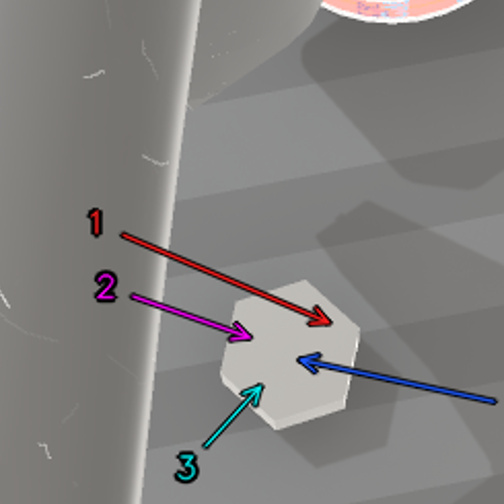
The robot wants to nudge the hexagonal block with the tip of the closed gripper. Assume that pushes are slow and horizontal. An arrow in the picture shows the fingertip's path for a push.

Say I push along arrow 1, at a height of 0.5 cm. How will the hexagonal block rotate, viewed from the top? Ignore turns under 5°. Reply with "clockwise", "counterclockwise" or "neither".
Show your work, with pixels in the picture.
The push goes from [123, 234] to [328, 322].
In the picture, it goes mostly right.
The center of mass is at [290, 355].
The push's line passes above the center of mass.
Pushing right, above the center of mass, turns it clockwise.
Answer: clockwise
